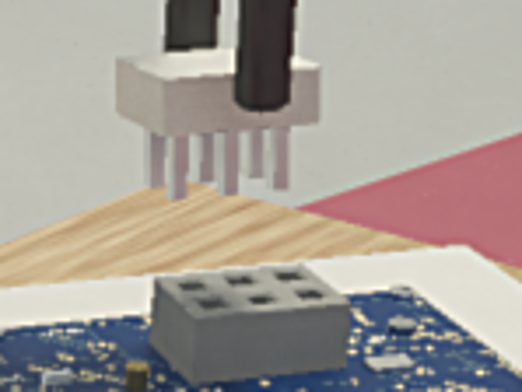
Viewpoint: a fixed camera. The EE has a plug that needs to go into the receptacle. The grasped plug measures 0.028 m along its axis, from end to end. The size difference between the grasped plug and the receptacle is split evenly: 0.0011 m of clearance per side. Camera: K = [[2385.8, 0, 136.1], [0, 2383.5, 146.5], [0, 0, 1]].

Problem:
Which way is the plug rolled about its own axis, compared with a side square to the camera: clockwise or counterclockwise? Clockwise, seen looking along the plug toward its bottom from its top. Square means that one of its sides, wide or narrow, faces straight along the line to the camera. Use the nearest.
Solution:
Counterclockwise
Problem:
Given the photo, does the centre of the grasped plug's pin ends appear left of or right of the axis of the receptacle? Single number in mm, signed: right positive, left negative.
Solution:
-9
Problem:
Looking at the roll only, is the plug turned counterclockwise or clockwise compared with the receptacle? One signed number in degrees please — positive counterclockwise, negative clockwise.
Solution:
2
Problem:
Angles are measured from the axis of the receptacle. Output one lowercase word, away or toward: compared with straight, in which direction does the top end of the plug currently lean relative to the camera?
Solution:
away
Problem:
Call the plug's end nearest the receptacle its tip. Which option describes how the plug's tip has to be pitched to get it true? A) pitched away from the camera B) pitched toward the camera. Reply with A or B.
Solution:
A
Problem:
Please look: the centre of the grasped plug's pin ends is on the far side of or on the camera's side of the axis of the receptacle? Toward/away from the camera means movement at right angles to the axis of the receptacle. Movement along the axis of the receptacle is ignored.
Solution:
Camera's side
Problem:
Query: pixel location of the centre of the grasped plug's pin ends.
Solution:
(215,187)
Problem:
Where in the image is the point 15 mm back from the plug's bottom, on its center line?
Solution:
(216,120)
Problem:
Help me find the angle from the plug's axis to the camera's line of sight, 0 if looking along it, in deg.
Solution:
76
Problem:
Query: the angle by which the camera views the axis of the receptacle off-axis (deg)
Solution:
69
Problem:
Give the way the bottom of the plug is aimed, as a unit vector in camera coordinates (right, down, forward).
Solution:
[-0.01, 0.97, 0.22]
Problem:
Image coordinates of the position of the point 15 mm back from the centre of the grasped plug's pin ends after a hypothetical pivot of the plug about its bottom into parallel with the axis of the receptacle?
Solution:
(219,121)
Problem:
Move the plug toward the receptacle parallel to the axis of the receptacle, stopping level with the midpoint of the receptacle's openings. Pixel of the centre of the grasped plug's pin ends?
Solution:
(208,305)
